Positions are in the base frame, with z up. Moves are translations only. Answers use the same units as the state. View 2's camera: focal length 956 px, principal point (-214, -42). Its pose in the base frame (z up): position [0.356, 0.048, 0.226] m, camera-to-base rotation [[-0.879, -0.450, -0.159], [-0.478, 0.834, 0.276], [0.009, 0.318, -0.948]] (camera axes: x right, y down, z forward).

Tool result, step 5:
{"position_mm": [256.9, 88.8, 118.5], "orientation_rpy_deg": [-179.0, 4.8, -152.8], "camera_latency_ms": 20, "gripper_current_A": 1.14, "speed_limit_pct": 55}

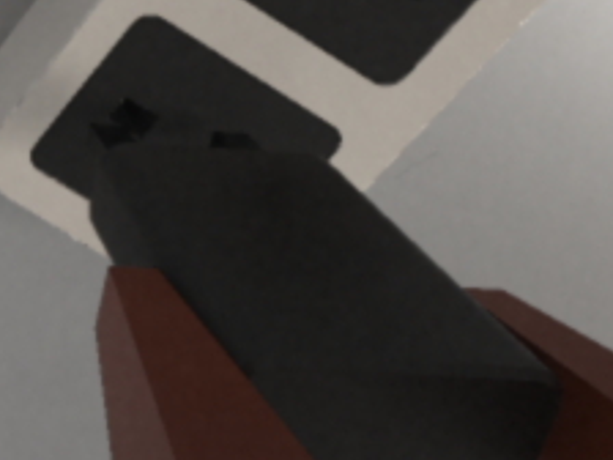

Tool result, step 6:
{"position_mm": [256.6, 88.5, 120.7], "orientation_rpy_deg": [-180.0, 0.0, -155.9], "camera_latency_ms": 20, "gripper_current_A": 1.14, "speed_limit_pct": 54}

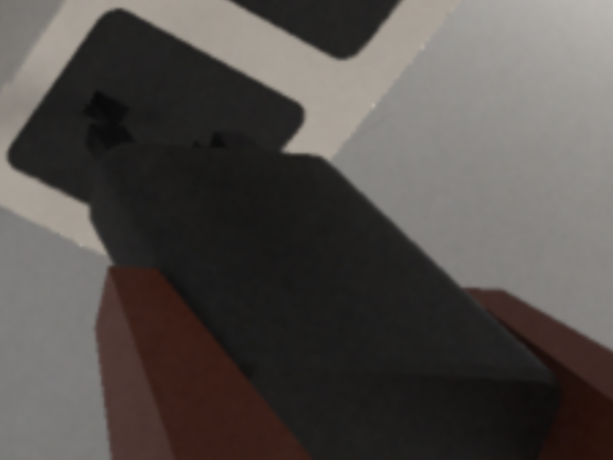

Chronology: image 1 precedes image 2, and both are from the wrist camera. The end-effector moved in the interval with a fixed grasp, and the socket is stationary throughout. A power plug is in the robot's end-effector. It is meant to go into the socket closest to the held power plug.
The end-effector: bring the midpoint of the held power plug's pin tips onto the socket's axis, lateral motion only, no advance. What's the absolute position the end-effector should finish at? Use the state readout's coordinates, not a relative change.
[253.5, 91.3, 120.7]

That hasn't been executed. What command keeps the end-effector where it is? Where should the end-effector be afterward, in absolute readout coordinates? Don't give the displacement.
[256.6, 88.5, 120.7]

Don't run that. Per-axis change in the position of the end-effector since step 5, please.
[-0.3, -0.3, 2.2]
